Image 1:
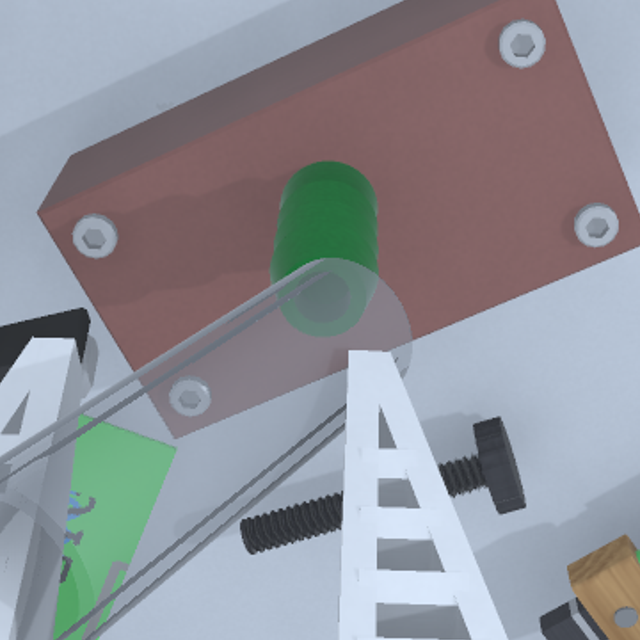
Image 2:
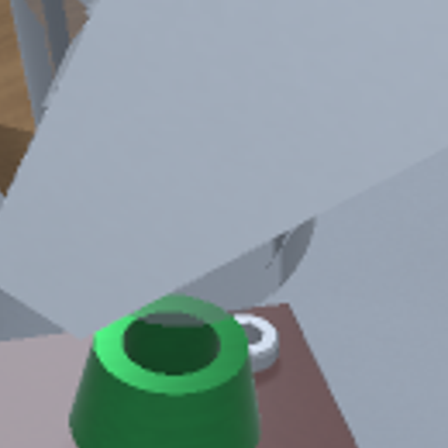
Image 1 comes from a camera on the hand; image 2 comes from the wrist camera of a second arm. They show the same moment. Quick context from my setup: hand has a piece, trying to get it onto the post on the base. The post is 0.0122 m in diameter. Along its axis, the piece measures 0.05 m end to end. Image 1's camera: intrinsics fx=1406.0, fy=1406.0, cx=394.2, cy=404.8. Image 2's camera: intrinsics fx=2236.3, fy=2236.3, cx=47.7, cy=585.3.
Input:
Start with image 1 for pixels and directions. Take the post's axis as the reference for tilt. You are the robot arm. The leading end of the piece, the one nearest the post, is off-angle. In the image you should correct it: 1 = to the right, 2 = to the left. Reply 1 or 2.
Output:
2
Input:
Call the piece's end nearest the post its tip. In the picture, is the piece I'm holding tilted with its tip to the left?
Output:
No
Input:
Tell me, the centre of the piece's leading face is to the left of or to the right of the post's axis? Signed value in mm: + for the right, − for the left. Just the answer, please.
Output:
2.7
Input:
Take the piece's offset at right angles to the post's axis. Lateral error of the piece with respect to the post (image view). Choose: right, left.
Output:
Right
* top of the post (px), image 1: (322, 297)
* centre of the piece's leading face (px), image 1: (346, 329)
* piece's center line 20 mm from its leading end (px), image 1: (237, 409)
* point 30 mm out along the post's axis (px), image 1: (312, 434)
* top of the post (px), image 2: (171, 342)
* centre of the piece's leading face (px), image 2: (185, 206)
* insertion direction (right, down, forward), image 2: [-0.02, 0.69, 0.72]
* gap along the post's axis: 8.3 mm
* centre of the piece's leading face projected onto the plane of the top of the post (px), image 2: (176, 315)
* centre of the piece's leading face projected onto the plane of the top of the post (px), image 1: (347, 296)
